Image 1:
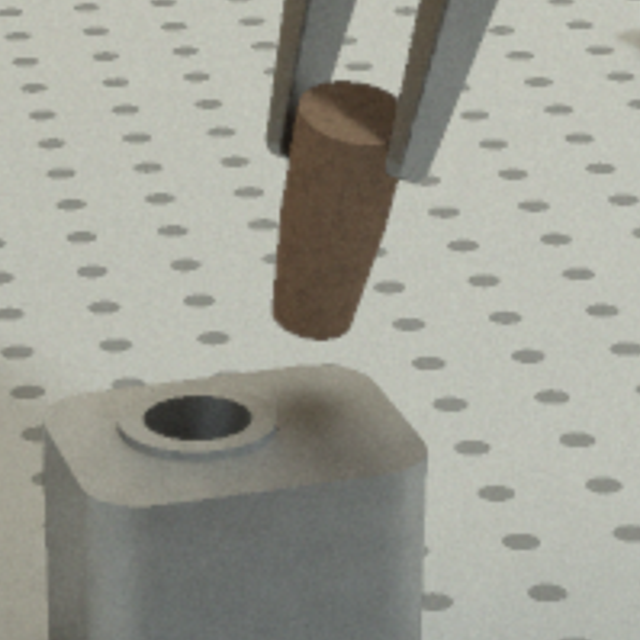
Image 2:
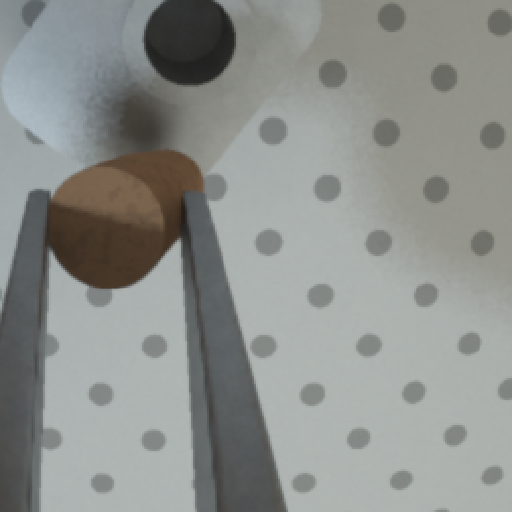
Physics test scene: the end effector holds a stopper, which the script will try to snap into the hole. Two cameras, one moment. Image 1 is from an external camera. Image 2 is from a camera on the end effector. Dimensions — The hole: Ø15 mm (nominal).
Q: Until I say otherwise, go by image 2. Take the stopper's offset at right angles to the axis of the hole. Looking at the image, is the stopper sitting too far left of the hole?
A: Yes

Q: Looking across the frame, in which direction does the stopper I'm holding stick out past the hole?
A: To the left.

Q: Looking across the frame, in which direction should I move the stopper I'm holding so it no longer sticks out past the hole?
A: To the right.

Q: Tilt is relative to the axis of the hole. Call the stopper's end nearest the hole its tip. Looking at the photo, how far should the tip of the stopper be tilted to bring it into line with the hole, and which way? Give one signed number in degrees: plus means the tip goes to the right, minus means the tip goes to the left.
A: -15°

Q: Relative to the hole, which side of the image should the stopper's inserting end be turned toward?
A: Left

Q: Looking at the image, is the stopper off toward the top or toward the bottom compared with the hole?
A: It's off toward the bottom of the image.

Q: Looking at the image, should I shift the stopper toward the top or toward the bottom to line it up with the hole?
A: Shift it toward the top of the image.

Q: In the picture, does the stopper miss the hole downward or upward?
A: It misses downward in the picture.

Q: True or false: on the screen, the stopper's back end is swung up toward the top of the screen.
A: True
